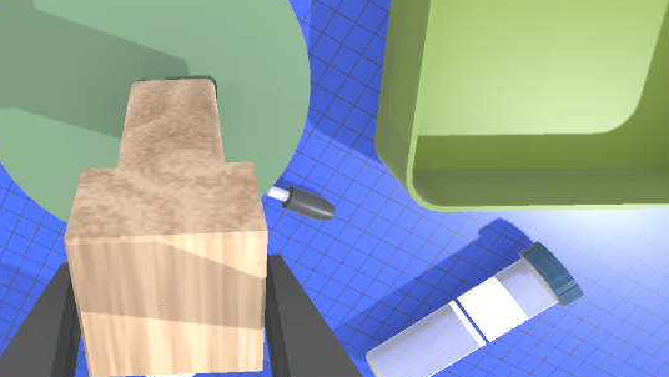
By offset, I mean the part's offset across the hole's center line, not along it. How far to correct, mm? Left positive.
-1.2 mm
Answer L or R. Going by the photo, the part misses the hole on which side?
L
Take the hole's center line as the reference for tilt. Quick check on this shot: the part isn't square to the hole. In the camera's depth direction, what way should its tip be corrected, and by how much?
Away from the camera, 9°
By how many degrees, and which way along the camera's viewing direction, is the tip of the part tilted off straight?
9° toward the camera
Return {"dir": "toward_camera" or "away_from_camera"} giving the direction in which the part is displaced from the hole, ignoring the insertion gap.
{"dir": "toward_camera"}
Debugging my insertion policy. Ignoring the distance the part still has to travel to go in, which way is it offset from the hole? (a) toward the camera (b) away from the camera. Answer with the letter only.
a
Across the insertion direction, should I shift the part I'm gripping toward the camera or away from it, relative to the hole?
I should shift it away from the camera.
